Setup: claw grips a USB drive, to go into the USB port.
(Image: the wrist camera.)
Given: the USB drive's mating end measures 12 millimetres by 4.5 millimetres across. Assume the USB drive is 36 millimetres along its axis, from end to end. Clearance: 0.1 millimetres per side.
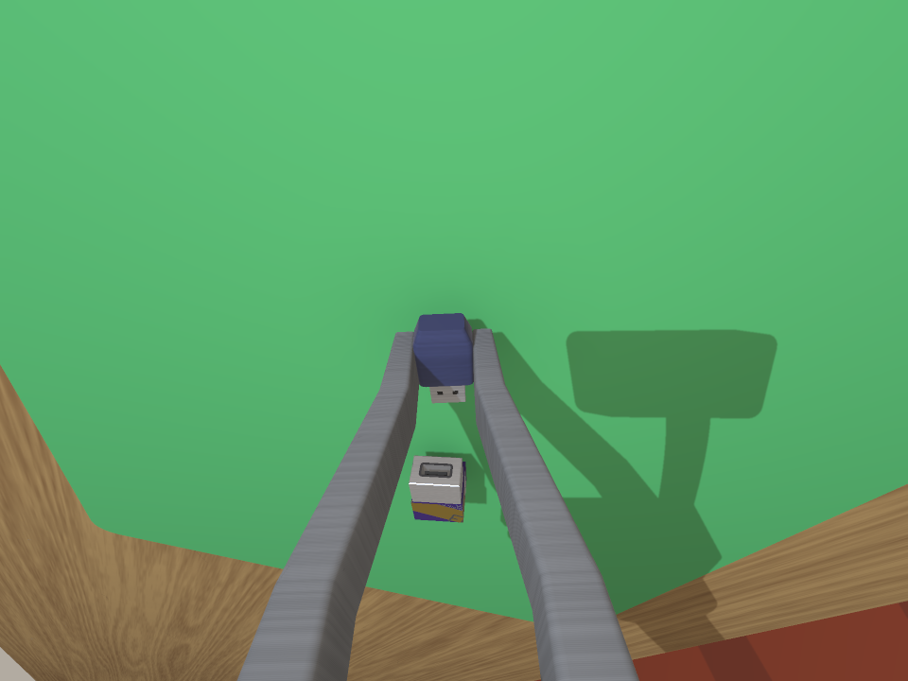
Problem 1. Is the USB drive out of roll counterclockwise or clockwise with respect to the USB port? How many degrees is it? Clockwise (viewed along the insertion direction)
6° counterclockwise
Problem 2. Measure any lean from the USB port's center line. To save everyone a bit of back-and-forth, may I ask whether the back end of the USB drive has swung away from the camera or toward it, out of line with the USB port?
Toward
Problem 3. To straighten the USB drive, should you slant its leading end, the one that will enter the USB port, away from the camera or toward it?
toward
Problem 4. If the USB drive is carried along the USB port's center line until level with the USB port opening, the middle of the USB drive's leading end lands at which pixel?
(454, 467)
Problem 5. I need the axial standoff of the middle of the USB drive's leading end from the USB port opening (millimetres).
45
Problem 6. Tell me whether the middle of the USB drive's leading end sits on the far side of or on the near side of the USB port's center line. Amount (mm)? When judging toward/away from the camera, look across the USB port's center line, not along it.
0 mm
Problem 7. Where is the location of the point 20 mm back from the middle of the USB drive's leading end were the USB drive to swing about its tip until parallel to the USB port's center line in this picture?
(445, 356)
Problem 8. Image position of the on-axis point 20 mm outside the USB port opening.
(432, 442)
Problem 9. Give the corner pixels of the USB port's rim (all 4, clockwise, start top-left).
(422, 464), (450, 465), (449, 475), (420, 474)
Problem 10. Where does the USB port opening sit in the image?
(436, 470)
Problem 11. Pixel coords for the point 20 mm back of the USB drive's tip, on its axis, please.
(445, 359)
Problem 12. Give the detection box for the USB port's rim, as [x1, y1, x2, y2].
[420, 464, 450, 475]
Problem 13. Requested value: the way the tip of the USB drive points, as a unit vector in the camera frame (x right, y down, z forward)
[0.04, 0.71, 0.70]
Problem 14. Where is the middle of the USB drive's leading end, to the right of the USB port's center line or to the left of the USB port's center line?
right
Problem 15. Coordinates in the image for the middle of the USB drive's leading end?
(448, 397)
